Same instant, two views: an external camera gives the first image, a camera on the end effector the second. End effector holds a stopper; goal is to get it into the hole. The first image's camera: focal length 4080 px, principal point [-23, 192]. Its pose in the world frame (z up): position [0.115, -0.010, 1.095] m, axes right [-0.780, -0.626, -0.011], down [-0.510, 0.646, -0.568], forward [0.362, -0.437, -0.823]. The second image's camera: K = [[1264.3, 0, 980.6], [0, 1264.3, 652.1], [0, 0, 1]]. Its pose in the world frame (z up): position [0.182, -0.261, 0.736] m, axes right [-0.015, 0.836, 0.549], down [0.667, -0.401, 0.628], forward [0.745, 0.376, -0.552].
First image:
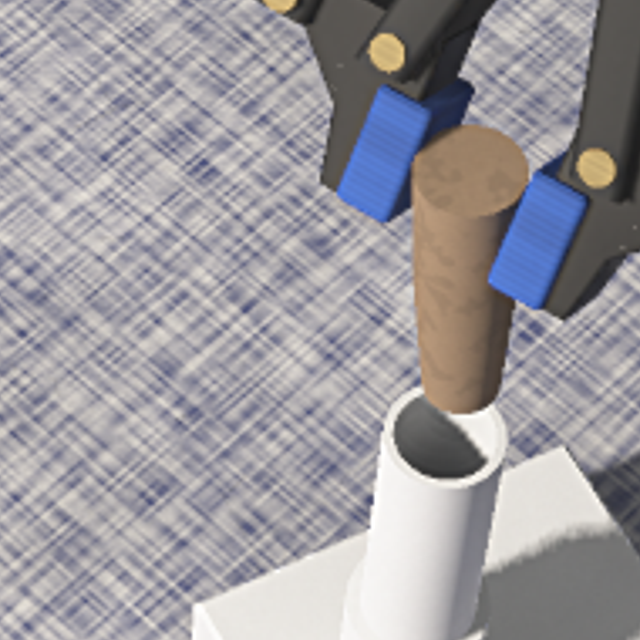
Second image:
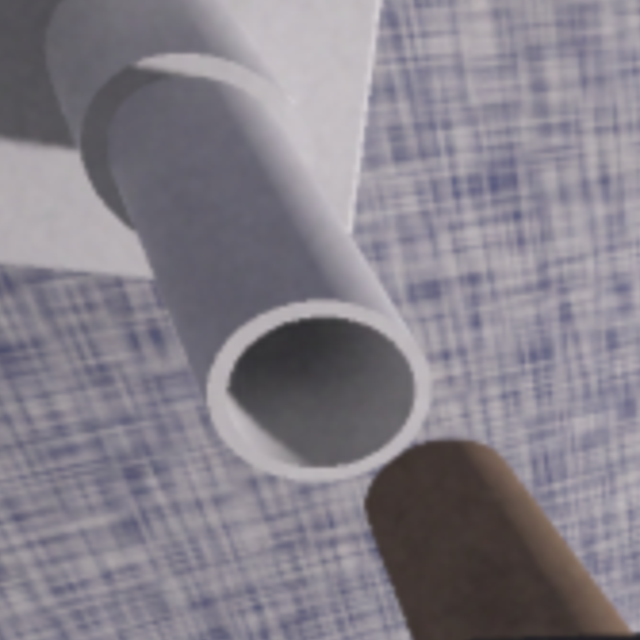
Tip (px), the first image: [461, 382]
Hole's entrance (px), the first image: [445, 435]
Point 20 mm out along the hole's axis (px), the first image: [458, 352]
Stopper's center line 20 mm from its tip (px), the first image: [465, 288]
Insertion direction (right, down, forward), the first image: [0.01, 0.57, 0.82]
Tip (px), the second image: [441, 497]
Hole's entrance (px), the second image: [324, 395]
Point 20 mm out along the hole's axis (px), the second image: [400, 543]
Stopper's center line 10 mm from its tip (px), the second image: [493, 591]
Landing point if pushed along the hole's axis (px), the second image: [358, 349]
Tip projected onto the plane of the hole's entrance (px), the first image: [447, 466]

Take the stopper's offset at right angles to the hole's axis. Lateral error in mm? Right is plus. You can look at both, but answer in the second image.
3.8 mm

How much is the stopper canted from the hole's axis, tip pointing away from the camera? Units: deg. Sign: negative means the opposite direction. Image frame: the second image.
-4

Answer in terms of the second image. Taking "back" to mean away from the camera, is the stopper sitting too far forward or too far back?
too far forward

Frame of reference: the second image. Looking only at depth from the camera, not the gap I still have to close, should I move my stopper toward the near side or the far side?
Toward the far side.
